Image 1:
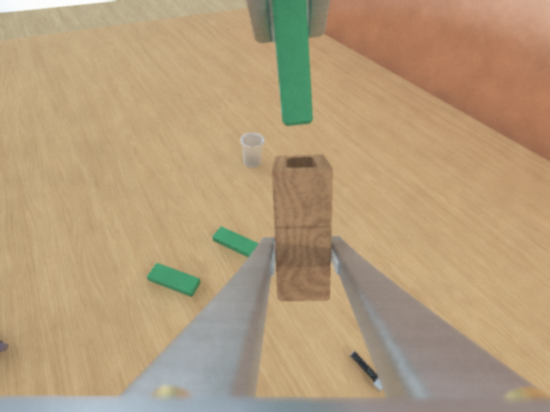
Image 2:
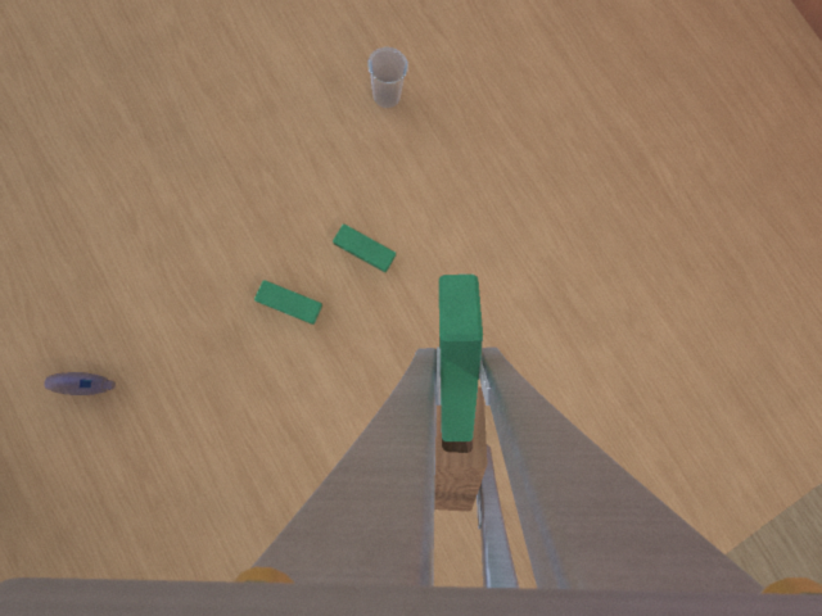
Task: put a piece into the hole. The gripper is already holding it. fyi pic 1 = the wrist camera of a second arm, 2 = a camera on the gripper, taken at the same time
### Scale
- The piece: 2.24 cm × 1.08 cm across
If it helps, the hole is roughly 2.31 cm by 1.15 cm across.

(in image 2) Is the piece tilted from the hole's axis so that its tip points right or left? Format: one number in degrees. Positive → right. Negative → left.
3
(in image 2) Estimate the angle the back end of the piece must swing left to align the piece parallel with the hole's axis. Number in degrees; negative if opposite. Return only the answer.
-3
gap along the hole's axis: 15.4 mm
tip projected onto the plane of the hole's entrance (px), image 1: [297, 163]
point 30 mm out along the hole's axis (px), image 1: [299, 82]
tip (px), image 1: [296, 123]
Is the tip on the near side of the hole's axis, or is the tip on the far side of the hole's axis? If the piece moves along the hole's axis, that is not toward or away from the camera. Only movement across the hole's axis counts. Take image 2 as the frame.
near side
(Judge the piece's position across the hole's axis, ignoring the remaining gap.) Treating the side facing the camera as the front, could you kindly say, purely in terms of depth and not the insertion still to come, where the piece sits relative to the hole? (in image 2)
In front of it
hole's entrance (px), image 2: [457, 423]
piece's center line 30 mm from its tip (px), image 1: [290, 35]
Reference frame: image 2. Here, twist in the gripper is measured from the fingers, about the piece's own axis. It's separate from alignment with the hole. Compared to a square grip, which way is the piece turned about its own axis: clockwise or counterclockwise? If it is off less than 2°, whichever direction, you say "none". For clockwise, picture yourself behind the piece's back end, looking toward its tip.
none
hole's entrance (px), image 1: [300, 161]
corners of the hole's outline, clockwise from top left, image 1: [286, 157], [312, 156], [317, 167], [286, 168]
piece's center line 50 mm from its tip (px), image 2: [459, 329]
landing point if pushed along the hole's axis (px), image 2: [453, 431]
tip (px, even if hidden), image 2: [456, 413]
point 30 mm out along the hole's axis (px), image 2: [463, 384]
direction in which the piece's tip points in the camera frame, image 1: [0.10, 0.94, 0.31]
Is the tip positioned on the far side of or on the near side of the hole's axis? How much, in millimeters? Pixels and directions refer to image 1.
near side, 3.4 mm
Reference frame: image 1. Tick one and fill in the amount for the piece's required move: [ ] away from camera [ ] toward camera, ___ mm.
Away from camera, 3.4 mm
